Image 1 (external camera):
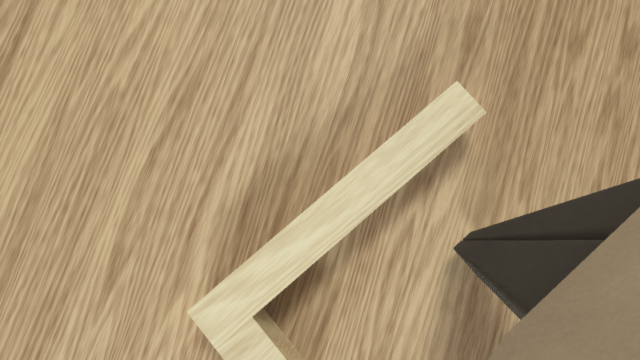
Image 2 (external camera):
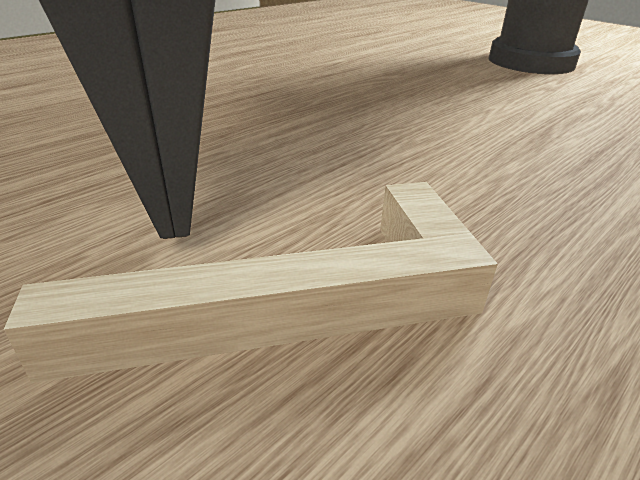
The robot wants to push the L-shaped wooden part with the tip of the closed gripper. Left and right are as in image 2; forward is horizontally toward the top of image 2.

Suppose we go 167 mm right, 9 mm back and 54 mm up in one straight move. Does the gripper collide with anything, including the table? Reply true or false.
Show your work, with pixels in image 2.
Path of the gripper's tip: (175, 229) to (591, 134)
Height above the table: 10 mm to 64 mm
Nothing is in the way.
Answer: false
